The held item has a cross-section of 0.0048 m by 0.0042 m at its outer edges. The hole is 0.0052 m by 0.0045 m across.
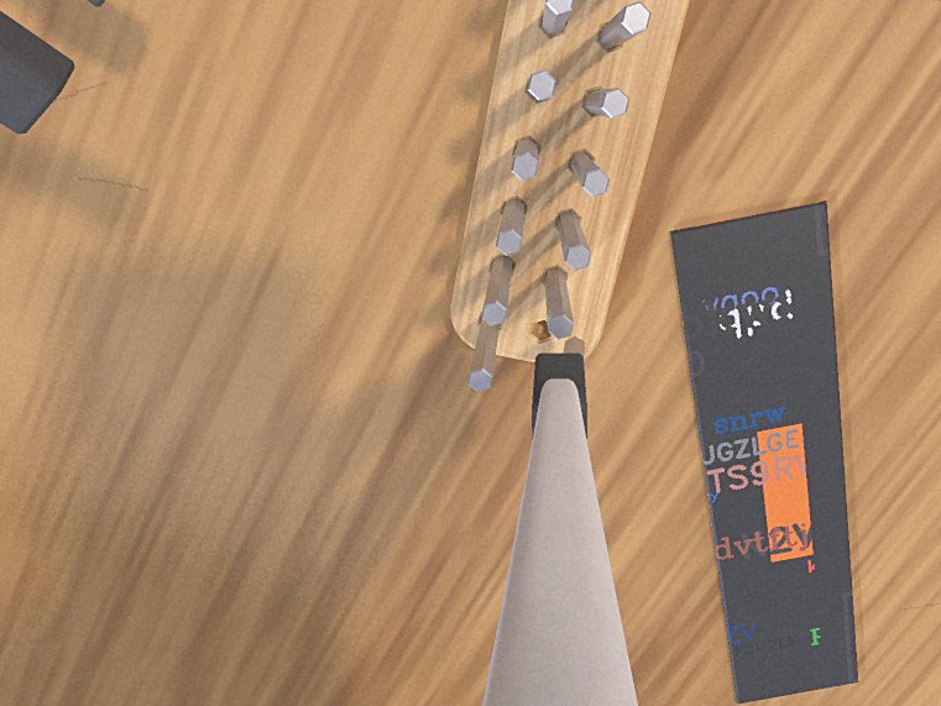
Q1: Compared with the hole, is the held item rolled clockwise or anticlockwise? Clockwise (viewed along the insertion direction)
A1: Anticlockwise
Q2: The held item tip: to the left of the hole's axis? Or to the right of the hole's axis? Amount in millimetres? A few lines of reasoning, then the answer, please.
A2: Tip at (575, 346), hole at (542, 331)
Gap along the axis ≈ 13.5 mm
Pushed straight in, it lands at (571, 326)
Its miss has a component of 29.6 px to the right
Scale that way ≈ 4.32 px/mm
Offset = 29.6 / 4.32 = 6.9 mm
Answer: 6.9 mm right
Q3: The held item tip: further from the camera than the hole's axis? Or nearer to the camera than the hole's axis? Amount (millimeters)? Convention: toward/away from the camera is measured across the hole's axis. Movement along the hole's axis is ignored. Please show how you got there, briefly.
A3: Tip at (575, 346), hole at (542, 331)
Gap along the axis ≈ 13.5 mm
Pushed straight in, it lands at (571, 326)
Its miss has a component of 1.8 px nearer to the camera
Scale that way ≈ 4.09 px/mm
Offset = 1.8 / 4.09 = 0.4 mm
Answer: 0.4 mm nearer
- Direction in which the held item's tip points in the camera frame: [0.07, -0.35, 0.93]
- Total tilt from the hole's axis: 6 degrees
